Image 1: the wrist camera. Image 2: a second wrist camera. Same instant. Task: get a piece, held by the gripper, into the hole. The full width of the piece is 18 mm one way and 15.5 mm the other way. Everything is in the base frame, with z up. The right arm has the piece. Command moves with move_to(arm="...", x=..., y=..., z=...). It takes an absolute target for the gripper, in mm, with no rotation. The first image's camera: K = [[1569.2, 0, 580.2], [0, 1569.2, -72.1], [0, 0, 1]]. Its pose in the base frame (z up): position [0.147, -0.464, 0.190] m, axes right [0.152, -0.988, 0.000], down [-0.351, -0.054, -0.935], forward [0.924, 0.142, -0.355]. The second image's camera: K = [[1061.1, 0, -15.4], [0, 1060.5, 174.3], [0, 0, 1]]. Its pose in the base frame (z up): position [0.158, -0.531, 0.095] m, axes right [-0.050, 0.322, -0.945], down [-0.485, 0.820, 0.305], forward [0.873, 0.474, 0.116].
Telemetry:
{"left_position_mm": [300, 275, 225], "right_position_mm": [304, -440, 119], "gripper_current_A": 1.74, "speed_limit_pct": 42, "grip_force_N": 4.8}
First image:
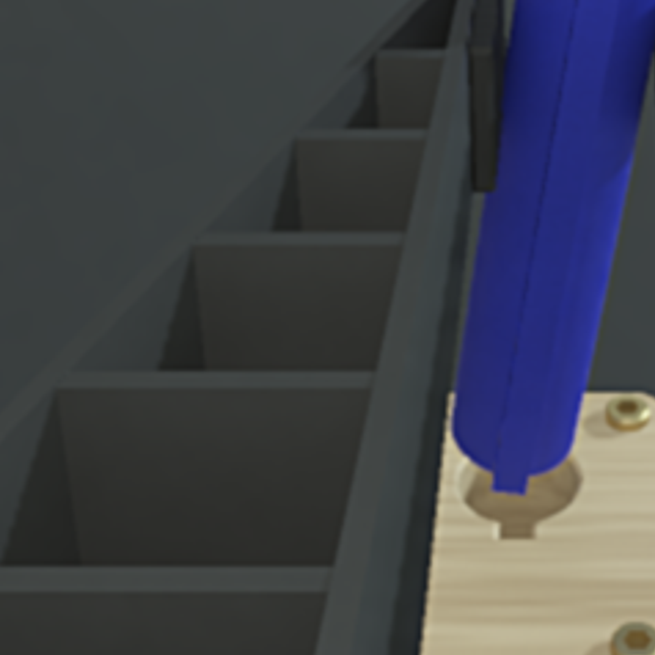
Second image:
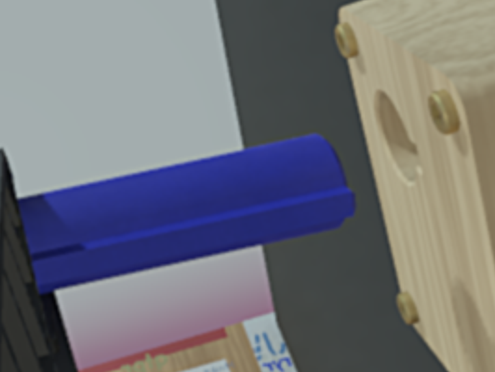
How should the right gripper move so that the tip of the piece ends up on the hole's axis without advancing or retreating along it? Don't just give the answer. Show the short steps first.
Now at [304, -440, 119]
Move by [8, 1, 0]
x: 304 + 8 = 312
y: -440 + 1 = -439
z: 119 + 0 = 119
So: move_to(arm="right", x=312, y=-439, z=119)
